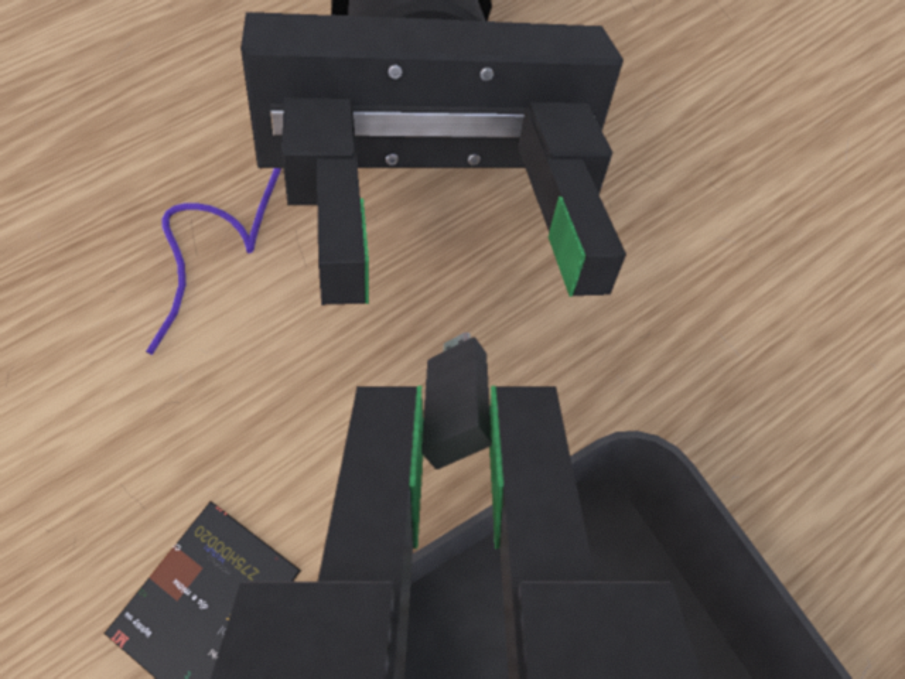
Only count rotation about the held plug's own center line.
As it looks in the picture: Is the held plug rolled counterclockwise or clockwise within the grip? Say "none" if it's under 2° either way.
Counterclockwise
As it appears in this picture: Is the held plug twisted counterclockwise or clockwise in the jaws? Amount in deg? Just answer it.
Counterclockwise, 31°
